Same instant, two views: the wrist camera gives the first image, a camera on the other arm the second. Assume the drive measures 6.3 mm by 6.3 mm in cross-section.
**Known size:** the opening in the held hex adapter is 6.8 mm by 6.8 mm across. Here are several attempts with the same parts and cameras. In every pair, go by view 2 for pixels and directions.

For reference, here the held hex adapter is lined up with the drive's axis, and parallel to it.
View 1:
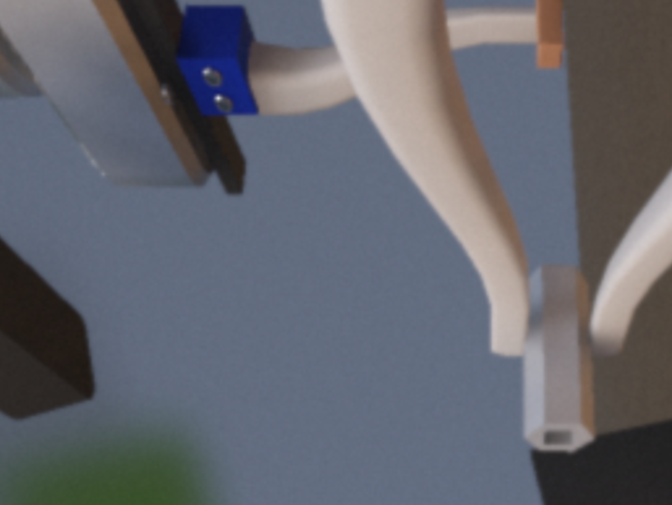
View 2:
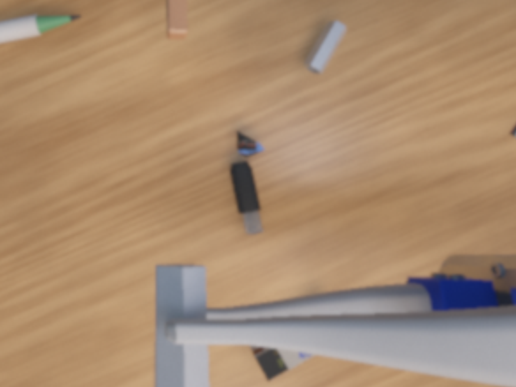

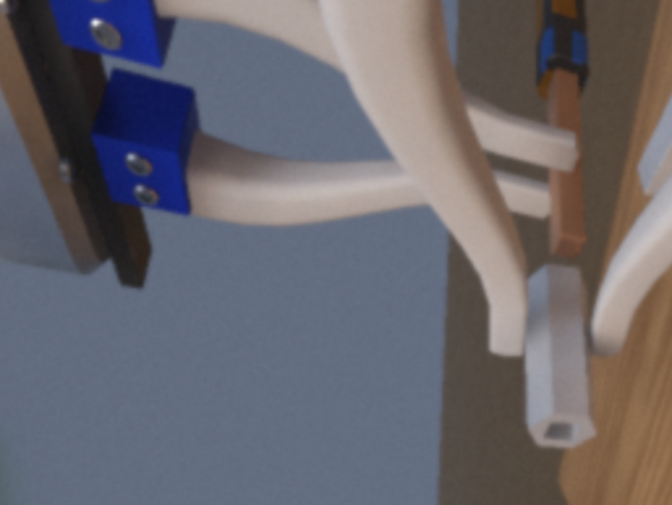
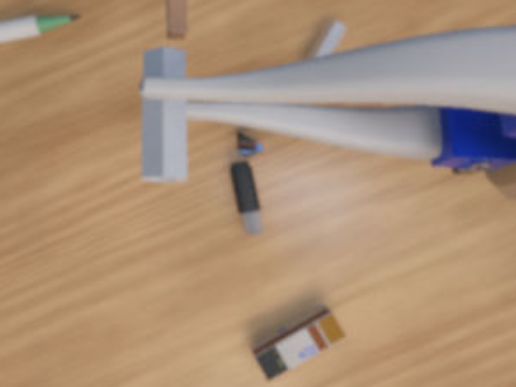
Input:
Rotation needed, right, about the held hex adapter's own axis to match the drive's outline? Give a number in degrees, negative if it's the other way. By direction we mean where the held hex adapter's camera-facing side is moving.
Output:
+6
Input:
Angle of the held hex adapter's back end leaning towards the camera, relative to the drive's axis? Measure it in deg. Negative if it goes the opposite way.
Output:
-1
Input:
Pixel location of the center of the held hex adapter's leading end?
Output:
[164, 55]
